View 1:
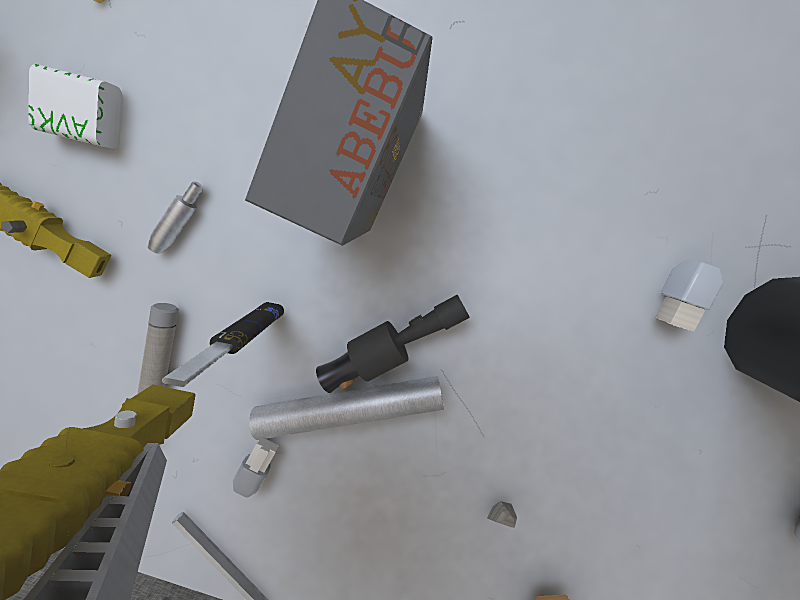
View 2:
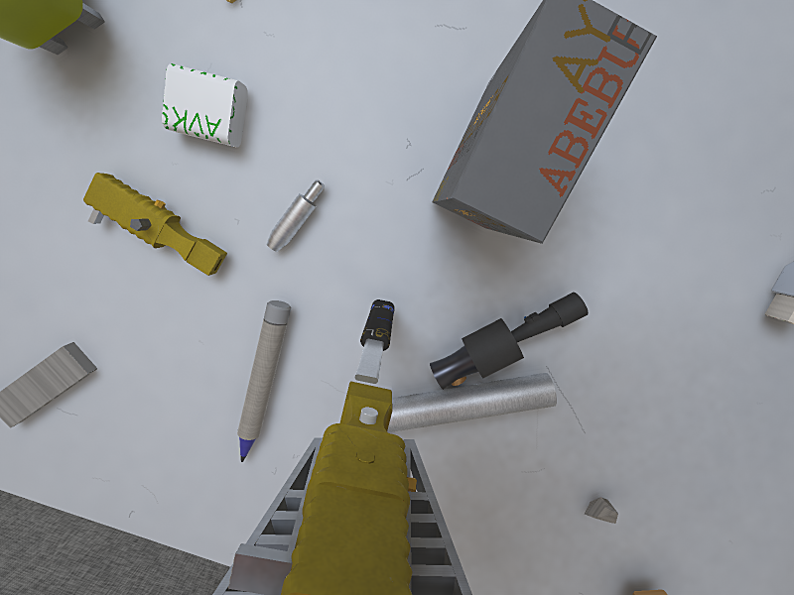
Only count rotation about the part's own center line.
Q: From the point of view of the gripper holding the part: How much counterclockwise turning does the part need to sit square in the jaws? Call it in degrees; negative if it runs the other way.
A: 13
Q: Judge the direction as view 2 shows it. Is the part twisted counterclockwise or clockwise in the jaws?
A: clockwise
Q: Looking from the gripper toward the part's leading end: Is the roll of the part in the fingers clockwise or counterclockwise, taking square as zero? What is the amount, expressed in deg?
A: clockwise, 13°
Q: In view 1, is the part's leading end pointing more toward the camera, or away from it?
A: away
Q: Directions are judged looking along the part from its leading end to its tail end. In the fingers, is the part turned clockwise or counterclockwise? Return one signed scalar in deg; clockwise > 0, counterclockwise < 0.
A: -13
